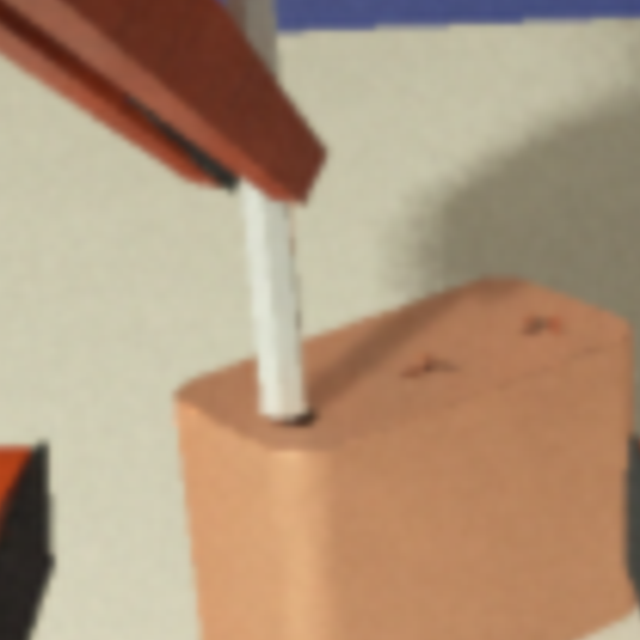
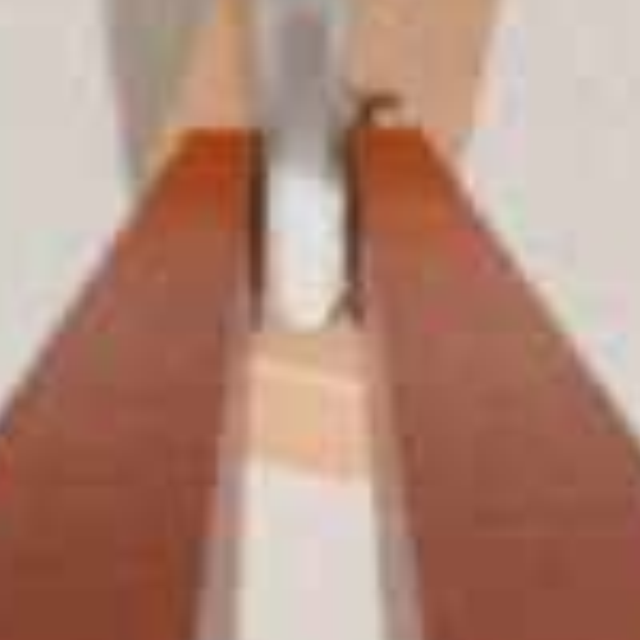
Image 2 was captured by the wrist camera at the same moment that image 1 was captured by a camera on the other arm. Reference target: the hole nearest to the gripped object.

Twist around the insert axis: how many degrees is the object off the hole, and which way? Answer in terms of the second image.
15.6°, counterclockwise
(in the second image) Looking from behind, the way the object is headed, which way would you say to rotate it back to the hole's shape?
Clockwise.
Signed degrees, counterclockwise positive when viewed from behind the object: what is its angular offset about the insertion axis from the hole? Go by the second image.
+15.6
